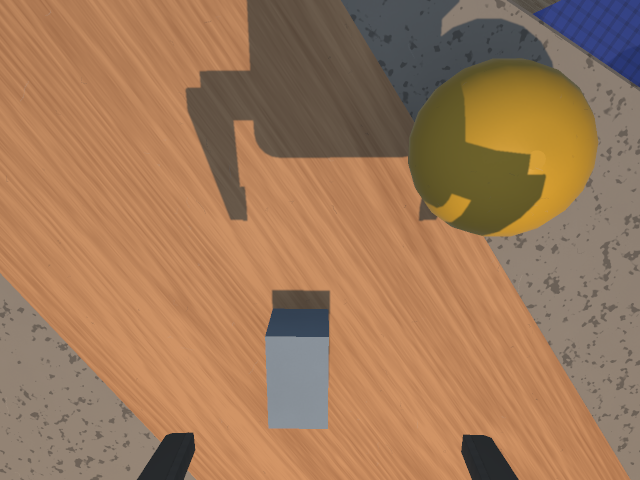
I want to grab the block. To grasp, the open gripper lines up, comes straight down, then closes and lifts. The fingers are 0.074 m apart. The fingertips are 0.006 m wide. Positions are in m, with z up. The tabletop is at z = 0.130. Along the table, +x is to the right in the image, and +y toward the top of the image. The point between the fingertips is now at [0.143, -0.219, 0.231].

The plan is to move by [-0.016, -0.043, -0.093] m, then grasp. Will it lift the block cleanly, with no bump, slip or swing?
Yes
